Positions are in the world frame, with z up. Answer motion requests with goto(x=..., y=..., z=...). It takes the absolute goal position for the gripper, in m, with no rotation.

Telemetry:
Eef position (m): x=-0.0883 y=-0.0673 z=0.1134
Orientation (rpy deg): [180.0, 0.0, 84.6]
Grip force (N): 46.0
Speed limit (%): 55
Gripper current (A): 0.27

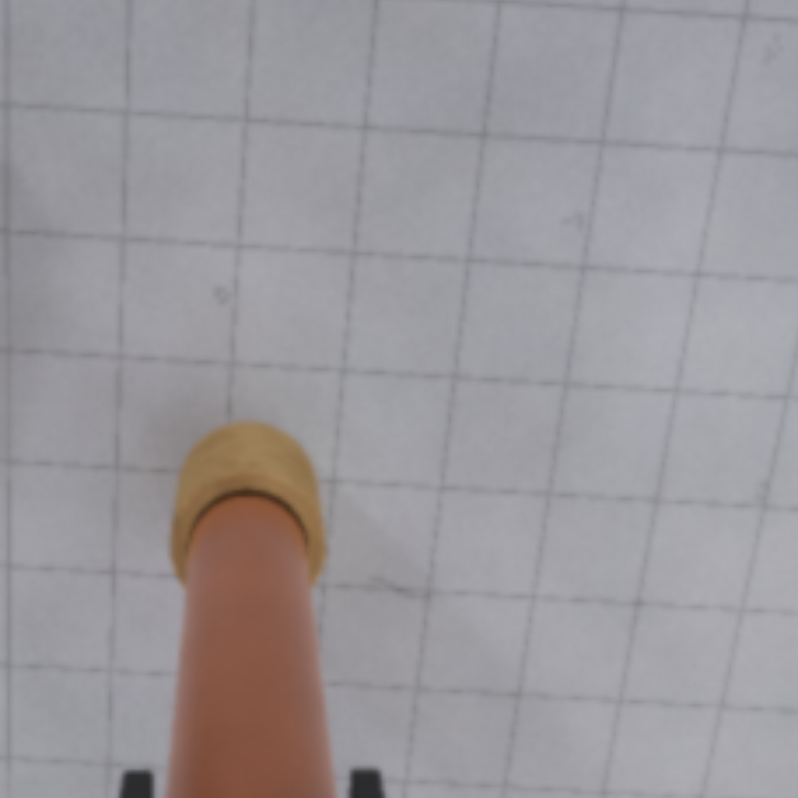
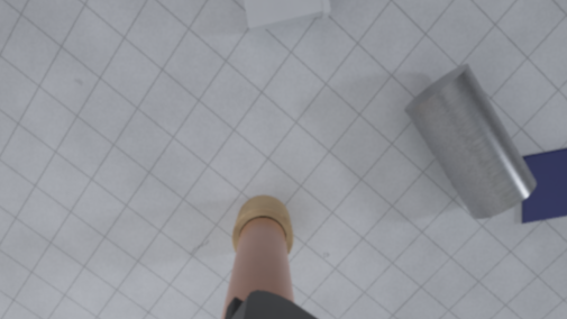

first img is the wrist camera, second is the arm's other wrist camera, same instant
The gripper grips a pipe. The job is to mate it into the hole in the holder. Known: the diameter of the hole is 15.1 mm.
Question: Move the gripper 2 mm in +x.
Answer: goto(x=-0.0863, y=-0.0673, z=0.1134)
